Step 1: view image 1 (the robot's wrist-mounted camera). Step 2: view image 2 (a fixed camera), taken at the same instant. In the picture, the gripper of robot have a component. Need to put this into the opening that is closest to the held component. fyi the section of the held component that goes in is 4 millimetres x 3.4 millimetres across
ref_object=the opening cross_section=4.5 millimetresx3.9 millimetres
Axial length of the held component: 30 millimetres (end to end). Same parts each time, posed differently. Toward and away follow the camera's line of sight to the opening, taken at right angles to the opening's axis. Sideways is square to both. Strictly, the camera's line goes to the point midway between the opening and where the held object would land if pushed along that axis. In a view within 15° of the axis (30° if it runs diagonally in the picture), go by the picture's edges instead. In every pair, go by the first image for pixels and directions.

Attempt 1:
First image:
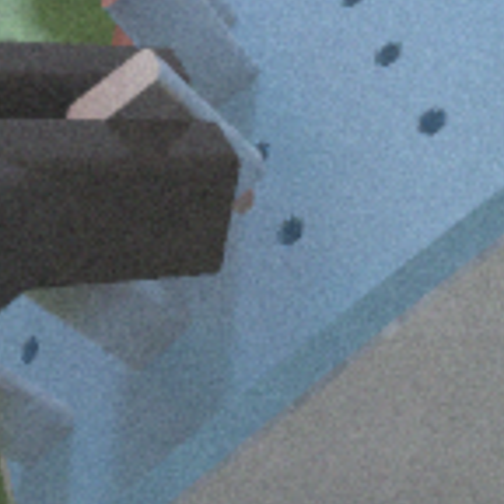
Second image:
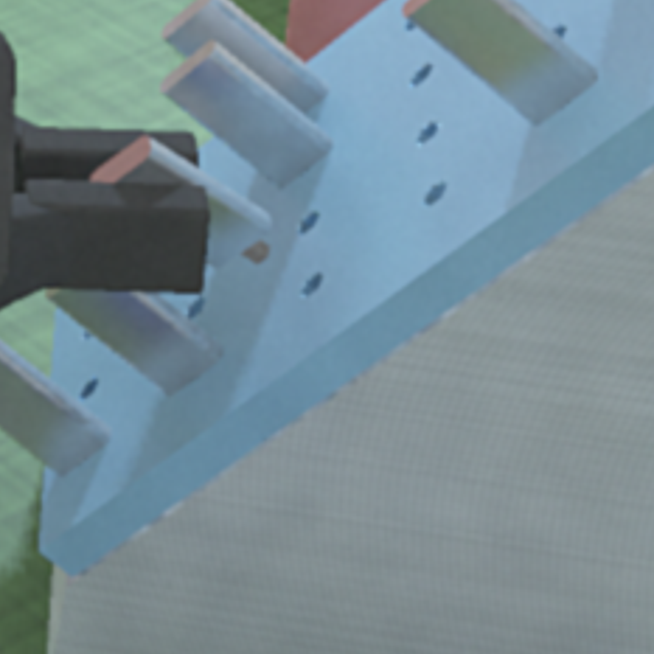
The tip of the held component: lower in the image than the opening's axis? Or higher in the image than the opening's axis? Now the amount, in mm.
lower, 1.2 mm
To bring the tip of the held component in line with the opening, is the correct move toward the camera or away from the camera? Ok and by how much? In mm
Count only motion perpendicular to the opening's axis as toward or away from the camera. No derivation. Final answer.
toward, 0.3 mm
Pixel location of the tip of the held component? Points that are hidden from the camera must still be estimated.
(243, 200)
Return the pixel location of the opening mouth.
(289, 231)

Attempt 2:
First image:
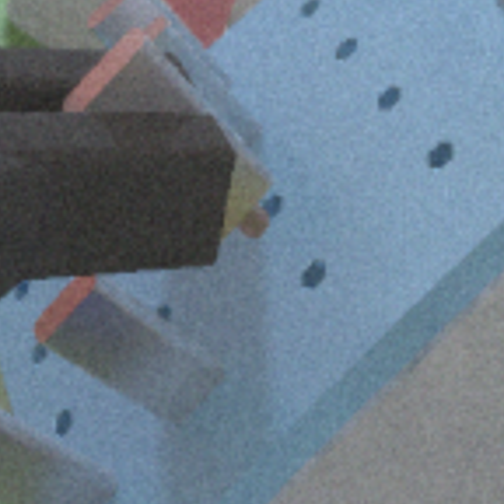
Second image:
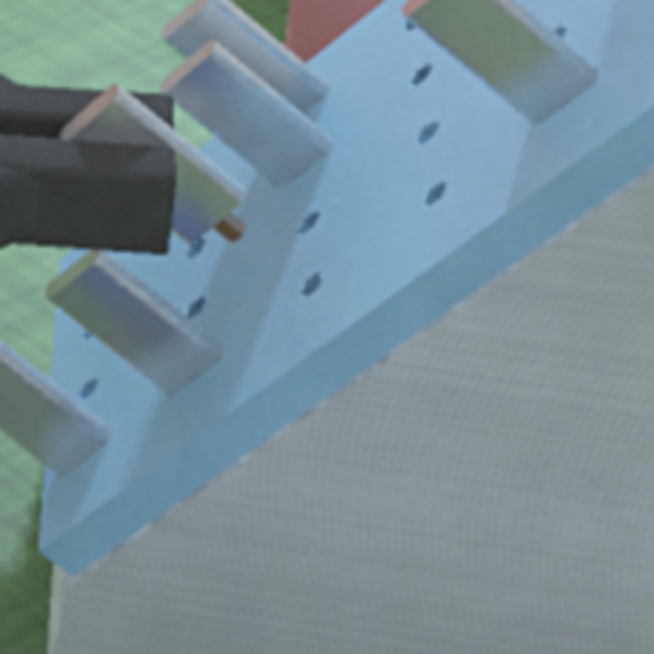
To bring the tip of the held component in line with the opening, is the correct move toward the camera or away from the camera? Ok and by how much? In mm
away, 4.2 mm
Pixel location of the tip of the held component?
(258, 225)
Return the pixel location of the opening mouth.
(313, 274)

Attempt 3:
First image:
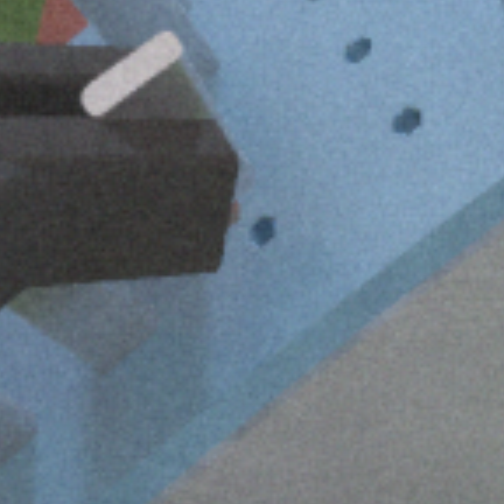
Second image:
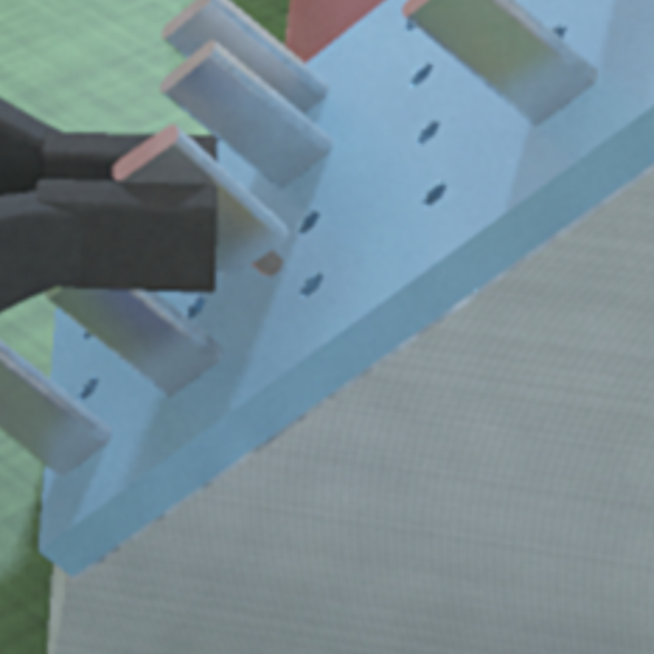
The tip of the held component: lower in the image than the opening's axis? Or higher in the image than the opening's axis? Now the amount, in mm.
lower, 1.7 mm
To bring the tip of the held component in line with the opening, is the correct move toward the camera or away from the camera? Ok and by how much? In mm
toward, 0.4 mm
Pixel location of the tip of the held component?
(228, 214)
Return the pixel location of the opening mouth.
(261, 230)
